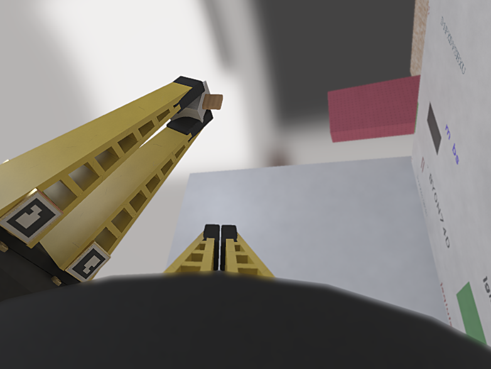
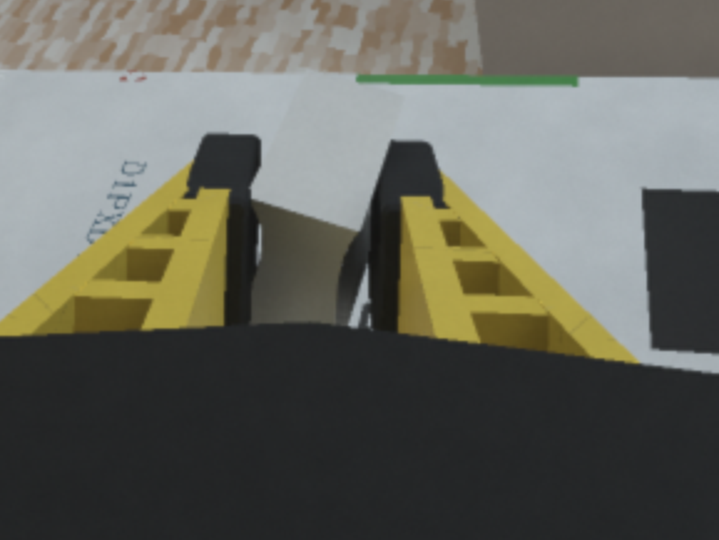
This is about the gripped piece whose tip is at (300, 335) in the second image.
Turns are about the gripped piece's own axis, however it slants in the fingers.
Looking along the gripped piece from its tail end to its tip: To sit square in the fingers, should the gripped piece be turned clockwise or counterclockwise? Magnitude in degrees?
15 degrees counterclockwise
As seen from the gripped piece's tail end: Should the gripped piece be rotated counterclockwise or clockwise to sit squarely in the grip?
Counterclockwise
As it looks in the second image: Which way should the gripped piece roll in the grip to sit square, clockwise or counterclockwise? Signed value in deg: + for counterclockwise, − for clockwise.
15
